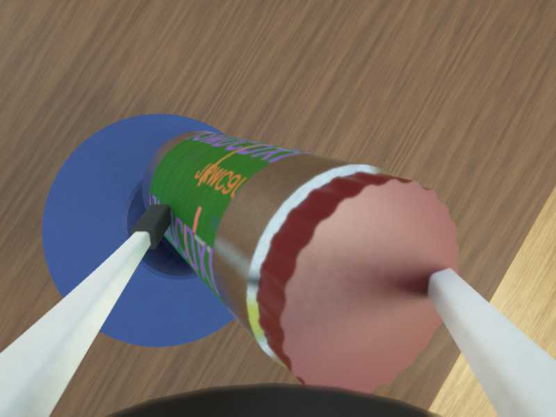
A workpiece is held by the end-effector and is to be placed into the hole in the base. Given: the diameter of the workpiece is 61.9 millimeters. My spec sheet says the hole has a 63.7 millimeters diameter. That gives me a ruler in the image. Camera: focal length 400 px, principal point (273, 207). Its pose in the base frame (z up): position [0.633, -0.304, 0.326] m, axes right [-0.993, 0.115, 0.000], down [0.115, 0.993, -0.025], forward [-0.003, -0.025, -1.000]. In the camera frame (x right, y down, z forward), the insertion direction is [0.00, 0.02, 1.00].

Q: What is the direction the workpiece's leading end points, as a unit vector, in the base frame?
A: [0.45, -0.31, -0.84]

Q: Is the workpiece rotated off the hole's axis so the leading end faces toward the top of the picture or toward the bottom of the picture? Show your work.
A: Leading end at (199, 187)
50 mm back along its center line: (235, 209)
If it were straight, that would be at (177, 178)
The difference has a component of 29.1 px toward the bottom of the picture
At about 2.3 px/mm, that's 29.1 / 2.3 = 12.7 mm
Its tail end leans asin(12.7 / 50) = 15° that way, so its leading end points toward the top of the picture
Answer: Up

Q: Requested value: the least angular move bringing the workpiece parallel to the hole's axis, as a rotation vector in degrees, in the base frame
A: [19, 27, 0]

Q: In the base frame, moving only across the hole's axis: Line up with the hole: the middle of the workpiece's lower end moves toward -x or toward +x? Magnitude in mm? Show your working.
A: Move to the right ≈ -15.0 mm, along [-0.99, 0.12, 0.00]
Move toward the bottom of the picture ≈ 19.6 mm, along [0.12, 0.99, 0.00]
x: -15.0 × -0.99 + 19.6 × 0.12 = 17.2 mm
Answer: +x, 17.2 mm

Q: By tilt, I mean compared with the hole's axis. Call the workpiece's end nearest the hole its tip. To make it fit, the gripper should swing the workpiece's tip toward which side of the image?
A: Right

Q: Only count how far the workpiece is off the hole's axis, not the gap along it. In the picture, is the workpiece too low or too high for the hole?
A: It's too high in the picture.
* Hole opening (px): (179, 222)
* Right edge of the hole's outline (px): (232, 222)
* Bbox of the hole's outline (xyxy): [126, 169, 232, 276]
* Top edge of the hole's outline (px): (179, 169)
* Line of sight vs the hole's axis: 13°

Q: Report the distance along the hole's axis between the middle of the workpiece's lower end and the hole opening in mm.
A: Can't tell exactly when looking along the axis: about 0 to 25 mm. A look from the side would help.
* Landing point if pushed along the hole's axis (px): (204, 189)
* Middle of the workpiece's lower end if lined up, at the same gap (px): (171, 223)
